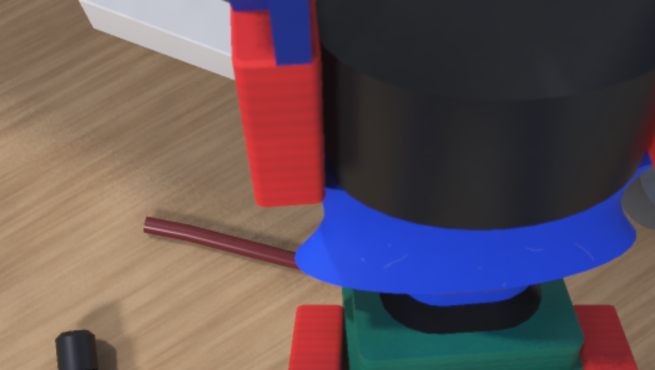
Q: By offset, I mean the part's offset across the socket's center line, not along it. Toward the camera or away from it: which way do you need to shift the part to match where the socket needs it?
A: Toward

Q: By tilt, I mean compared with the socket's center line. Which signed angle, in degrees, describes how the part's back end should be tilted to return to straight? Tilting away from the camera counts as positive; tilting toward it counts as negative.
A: +10°
